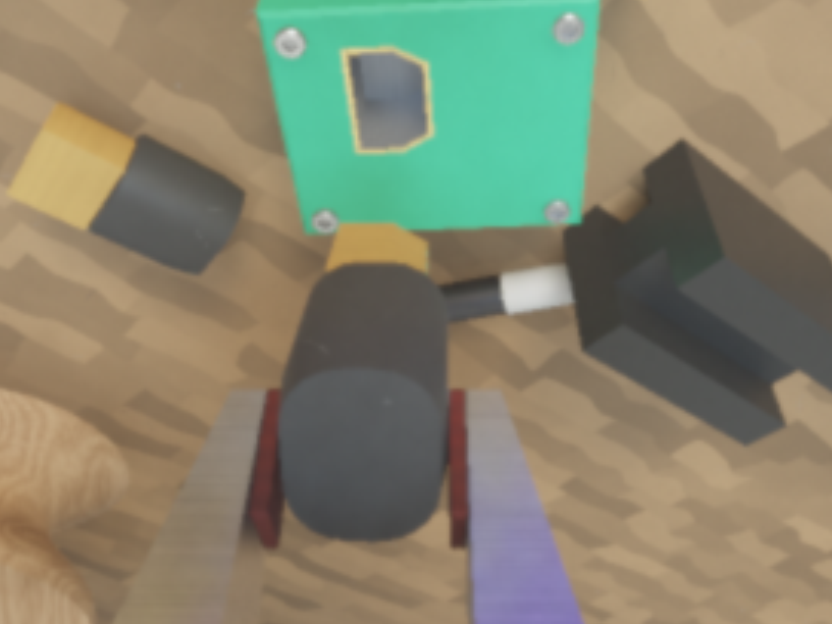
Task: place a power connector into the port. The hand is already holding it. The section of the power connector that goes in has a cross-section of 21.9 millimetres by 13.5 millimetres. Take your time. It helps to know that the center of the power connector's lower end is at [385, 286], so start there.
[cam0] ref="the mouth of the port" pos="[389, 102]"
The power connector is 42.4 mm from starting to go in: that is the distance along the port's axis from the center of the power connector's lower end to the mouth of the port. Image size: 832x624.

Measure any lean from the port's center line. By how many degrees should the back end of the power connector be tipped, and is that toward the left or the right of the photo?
2°, toward the right.
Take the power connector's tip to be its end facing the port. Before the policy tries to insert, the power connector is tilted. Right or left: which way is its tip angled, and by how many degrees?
Right, 2 degrees
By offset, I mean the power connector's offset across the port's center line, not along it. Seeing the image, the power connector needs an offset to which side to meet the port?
The left
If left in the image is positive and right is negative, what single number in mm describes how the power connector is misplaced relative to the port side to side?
-1.1 mm
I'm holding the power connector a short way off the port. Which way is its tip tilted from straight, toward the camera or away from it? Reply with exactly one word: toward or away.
away
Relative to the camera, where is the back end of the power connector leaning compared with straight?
Toward the camera
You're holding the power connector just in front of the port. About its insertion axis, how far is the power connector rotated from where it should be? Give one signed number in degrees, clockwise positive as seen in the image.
+3°
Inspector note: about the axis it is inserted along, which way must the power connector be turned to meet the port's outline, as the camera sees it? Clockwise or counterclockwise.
counterclockwise
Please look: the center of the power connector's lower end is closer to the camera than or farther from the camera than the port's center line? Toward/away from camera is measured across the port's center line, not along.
Farther
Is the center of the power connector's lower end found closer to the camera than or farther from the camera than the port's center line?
Farther
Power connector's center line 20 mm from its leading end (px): [376, 349]
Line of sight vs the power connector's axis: 26 degrees
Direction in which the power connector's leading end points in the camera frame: [0.01, -0.36, 0.93]
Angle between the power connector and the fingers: 27 degrees
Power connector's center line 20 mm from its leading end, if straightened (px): [379, 390]
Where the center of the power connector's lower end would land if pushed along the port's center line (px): [394, 127]
